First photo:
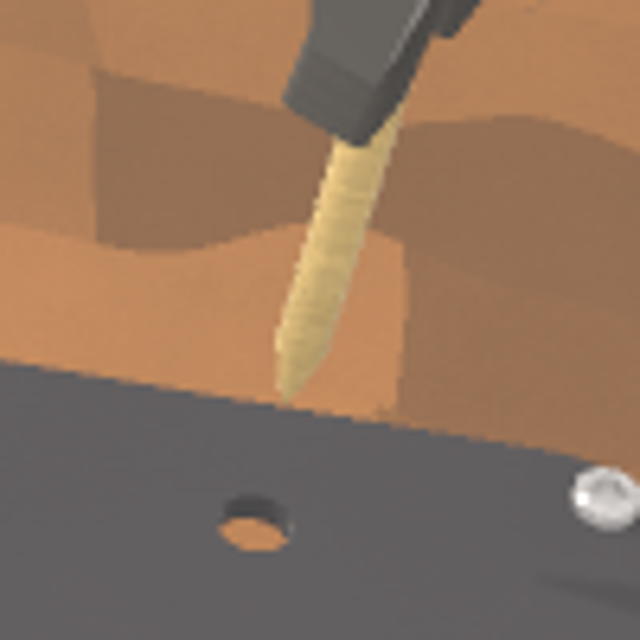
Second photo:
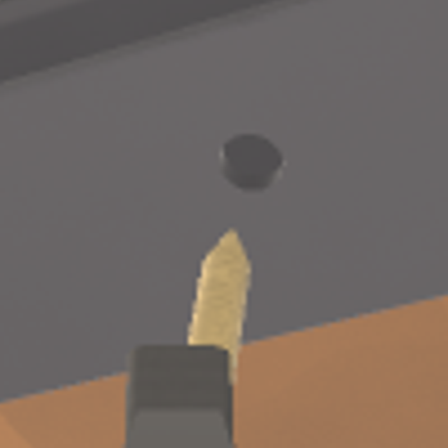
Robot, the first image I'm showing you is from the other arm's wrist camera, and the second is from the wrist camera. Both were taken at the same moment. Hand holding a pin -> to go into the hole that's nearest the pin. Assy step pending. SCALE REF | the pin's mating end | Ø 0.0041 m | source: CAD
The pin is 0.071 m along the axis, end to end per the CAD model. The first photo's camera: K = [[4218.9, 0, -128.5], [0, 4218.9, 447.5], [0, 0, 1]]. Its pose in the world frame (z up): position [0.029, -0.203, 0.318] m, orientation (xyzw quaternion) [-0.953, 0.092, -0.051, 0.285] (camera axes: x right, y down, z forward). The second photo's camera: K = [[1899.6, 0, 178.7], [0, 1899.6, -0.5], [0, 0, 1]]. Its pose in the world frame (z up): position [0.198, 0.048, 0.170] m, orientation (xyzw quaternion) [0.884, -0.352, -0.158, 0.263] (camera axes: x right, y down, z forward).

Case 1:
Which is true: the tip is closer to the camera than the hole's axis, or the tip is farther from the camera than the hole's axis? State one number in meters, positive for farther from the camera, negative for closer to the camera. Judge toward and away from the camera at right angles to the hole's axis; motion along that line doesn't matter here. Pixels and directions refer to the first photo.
0.0007
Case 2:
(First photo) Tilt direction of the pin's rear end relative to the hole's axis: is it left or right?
Right
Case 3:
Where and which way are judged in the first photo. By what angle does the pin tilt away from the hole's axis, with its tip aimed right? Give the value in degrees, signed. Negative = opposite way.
-4
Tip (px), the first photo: (284, 401)
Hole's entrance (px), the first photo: (255, 523)
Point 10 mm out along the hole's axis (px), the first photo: (272, 438)
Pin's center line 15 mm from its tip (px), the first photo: (326, 264)
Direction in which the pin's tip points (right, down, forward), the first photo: [-0.15, 0.69, 0.70]
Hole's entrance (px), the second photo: (251, 163)
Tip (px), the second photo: (232, 232)
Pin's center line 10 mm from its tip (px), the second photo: (222, 291)
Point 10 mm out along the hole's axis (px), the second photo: (236, 218)
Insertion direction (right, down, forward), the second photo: [0.16, -0.43, 0.89]
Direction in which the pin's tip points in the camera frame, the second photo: [0.11, -0.39, 0.92]
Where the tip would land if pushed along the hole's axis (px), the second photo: (252, 156)
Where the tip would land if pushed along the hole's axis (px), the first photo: (260, 518)
